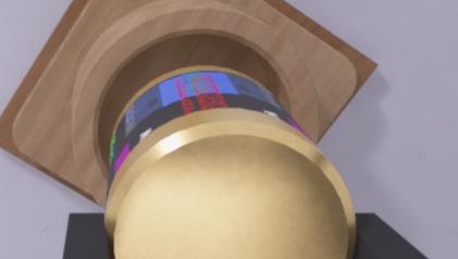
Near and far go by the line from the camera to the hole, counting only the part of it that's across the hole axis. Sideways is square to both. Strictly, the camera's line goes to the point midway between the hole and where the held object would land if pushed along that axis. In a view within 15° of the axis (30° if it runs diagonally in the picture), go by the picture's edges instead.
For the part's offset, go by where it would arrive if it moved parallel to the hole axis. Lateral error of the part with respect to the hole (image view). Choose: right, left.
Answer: Left

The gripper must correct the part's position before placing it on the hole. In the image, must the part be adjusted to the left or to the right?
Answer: To the right

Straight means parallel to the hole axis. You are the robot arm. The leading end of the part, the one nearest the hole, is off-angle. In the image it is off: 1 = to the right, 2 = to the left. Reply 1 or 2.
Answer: 1

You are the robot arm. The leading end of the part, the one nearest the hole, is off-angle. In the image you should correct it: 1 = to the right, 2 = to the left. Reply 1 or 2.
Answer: 2

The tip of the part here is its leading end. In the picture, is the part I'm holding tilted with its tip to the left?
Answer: No

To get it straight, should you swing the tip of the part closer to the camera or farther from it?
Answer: closer

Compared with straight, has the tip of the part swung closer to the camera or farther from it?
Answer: farther

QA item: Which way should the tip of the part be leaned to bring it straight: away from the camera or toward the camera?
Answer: The tip should be leaned 2° toward the camera.
